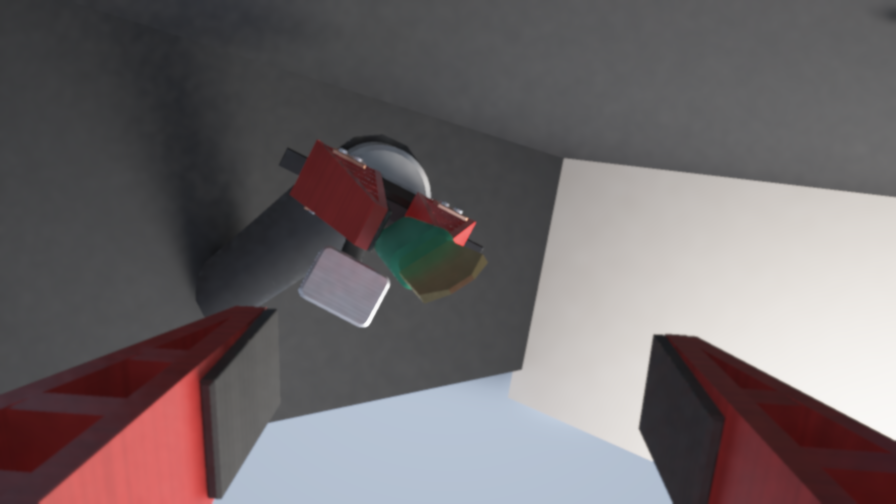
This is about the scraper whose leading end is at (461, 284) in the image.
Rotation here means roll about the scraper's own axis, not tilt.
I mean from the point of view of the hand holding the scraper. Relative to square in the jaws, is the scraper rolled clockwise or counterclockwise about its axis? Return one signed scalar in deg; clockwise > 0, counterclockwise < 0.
-32
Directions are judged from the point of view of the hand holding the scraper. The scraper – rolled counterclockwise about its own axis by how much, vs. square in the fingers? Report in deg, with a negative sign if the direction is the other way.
32
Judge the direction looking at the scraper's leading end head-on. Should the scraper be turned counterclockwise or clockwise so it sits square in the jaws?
counterclockwise
